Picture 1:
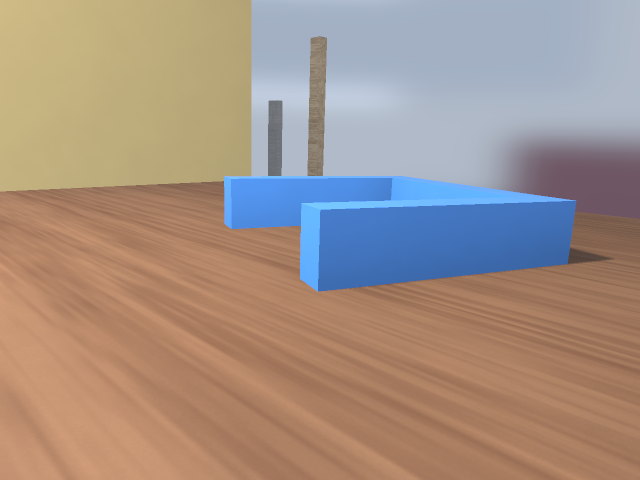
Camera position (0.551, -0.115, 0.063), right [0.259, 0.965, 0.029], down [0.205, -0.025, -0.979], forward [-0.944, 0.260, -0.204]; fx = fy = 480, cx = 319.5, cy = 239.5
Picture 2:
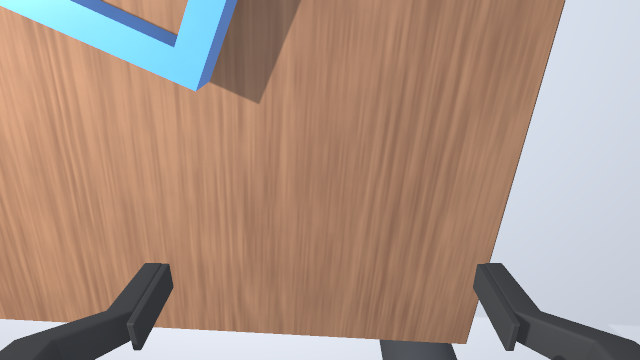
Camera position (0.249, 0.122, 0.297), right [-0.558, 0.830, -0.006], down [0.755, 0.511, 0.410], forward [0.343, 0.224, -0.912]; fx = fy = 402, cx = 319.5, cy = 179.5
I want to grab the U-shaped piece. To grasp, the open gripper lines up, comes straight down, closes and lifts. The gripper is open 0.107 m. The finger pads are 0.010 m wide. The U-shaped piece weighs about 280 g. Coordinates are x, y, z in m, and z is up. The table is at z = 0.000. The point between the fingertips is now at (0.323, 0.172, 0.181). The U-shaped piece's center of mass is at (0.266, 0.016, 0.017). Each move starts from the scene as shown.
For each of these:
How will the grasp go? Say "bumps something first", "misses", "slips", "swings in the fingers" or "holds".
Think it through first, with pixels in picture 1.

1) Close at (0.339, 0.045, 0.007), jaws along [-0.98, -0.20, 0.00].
Open fingertips: (438, 234) and (603, 281)
Their height above the table: 0.007 m
Way in: clear.
The fingers overlap it by 0.028 m from their tips.
Width at the pads: 0.020 m
Once gripped, the pads press on it head-on.
Weight: about 280 g
Center of mass: (398, 213), 0.078 m horizontally from the middle of where it's gripped
The pads can hold that.
Answer: holds

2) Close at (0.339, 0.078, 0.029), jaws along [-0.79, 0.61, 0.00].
Open fingertips: (572, 225) and (557, 200)
Their height above the table: 0.029 m
Way in: clear.
The fingers overlap it by 0.006 m from their tips.
They meet a corner or a slope.
That's too steep for friction to hold.
Answer: slips

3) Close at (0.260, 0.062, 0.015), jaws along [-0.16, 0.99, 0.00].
Open fingertips: (389, 217) and (513, 211)
Their height above the table: 0.015 m
Way in: clear.
The fingers overlap it by 0.020 m from their tips.
Width at the pads: 0.019 m
Once gripped, the pads press on it head-on.
Weight: about 280 g
Center of mass: (398, 213), 0.047 m horizontally from the middle of where it's gripped
The pads can hold that.
Answer: holds

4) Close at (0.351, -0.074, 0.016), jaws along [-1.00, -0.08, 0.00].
Open fingertips: (261, 227) and (332, 284)
Their height above the table: 0.016 m
Way in: clear.
Between the pads: nothing. They close 0.002 m to the side of it.
Answer: misses

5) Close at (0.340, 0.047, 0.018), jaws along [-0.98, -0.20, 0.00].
Open fingertips: (443, 216) and (612, 255)
Their height above the table: 0.018 m
Way in: clear.
The fingers overlap it by 0.017 m from their tips.
Width at the pads: 0.020 m
Once gripped, the pads press on it head-on.
Weight: about 280 g
Center of mass: (398, 213), 0.078 m horizontally from the middle of where it's gripped
The pads can hold that.
Answer: holds

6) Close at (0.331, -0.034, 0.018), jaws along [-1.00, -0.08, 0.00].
Open fingertips: (322, 216) and (415, 258)
Their height above the table: 0.018 m
Way in: clear.
The fingers overlap it by 0.017 m from their tips.
Width at the pads: 0.020 m
Once gripped, the pads press on it head-on.
Weight: about 280 g
Center of mass: (398, 213), 0.096 m horizontally from the middle of where it's gripped
The pads can hold that.
Answer: holds
